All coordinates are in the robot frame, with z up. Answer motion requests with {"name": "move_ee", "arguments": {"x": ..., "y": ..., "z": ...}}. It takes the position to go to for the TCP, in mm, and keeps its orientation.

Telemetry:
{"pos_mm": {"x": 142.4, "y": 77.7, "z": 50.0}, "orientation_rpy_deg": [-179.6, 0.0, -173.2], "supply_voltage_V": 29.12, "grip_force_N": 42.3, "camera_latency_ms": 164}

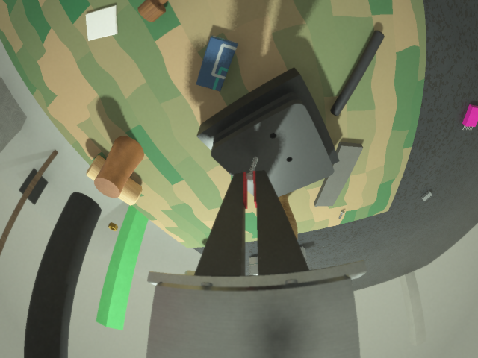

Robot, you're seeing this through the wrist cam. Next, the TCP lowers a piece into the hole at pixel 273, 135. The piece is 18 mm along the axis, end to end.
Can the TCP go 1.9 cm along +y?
{"name": "move_ee", "arguments": {"x": 142.4, "y": 96.7, "z": 50.0}}
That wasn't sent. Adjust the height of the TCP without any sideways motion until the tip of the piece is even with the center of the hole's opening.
{"name": "move_ee", "arguments": {"x": 142.4, "y": 77.7, "z": 48.1}}
